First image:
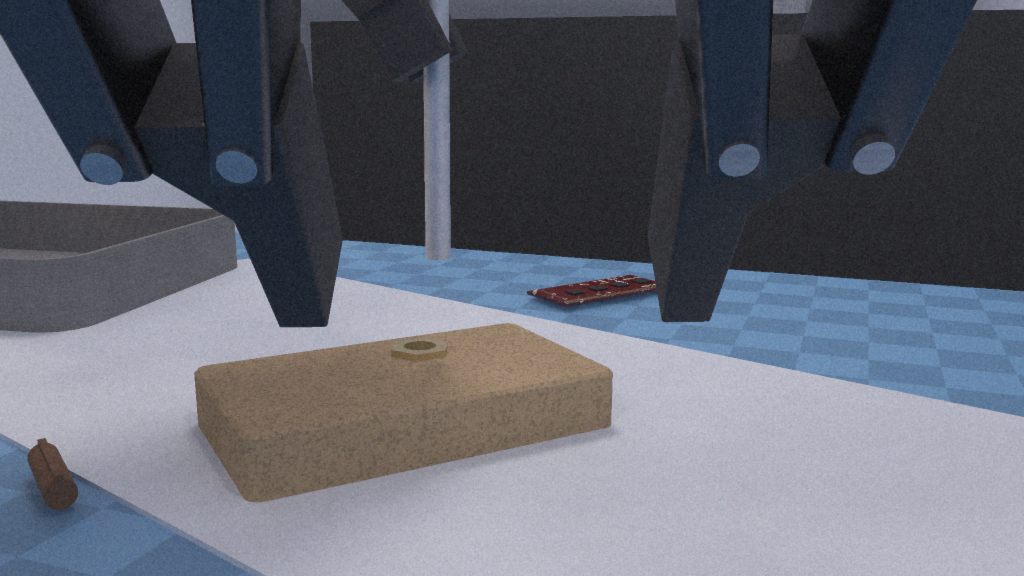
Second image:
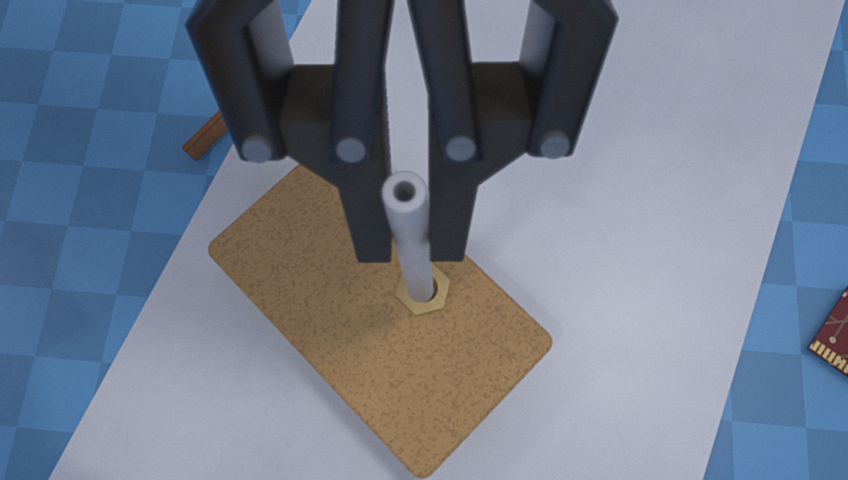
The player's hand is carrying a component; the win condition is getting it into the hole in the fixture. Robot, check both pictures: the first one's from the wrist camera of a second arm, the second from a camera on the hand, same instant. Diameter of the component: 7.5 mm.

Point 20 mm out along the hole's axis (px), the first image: (418, 282)

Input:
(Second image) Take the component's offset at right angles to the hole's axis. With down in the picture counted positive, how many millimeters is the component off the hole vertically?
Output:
6.4 mm

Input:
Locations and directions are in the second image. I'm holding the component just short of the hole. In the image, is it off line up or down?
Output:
down
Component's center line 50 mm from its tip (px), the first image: (436, 87)
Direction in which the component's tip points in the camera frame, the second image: [0.03, 0.27, 0.96]
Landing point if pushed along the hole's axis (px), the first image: (439, 347)
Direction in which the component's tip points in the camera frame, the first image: [-0.01, 0.97, 0.23]
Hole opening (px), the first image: (419, 345)

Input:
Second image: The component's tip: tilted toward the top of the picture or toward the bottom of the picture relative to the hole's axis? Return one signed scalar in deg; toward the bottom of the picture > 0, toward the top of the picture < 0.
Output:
-0.3
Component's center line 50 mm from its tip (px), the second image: (413, 244)
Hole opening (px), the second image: (423, 287)
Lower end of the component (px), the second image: (420, 289)
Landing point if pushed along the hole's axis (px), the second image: (422, 306)
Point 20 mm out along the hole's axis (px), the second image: (421, 274)
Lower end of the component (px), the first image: (438, 257)

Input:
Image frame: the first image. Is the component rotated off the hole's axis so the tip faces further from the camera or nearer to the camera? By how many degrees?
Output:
Further, 0.3°

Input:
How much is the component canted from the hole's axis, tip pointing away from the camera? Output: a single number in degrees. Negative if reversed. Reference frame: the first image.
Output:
0.3
